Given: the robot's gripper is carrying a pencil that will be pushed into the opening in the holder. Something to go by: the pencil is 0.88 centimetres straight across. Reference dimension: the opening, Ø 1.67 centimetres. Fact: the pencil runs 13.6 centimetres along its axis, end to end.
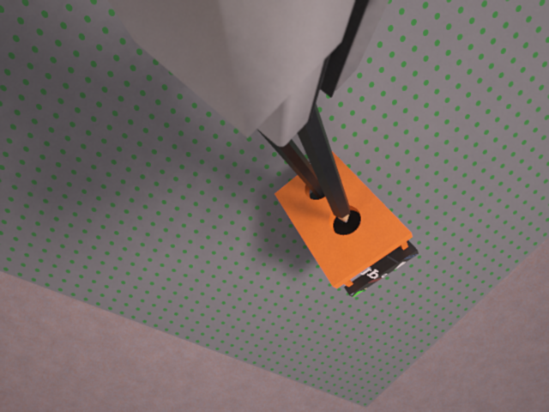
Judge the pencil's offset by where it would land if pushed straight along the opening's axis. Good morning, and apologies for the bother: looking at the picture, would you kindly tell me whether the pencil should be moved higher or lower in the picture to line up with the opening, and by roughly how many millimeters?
Higher, by 2 mm
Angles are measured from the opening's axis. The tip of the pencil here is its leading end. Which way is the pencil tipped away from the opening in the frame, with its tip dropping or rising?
dropping
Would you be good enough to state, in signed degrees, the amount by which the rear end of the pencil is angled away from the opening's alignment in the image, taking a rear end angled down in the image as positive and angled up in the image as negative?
-6°
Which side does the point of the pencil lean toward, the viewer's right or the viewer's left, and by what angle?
The viewer's left, 6°
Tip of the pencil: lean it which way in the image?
Right
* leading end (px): [345, 221]
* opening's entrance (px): [344, 219]
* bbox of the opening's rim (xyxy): [328, 205, 361, 235]
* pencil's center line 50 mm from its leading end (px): [321, 158]
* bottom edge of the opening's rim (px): [346, 235]
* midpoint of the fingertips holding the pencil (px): [292, 85]
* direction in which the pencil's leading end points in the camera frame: [0.40, 0.50, 0.77]
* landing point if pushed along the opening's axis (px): [347, 223]
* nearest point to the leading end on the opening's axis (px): [343, 218]
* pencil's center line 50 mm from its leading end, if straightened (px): [307, 174]
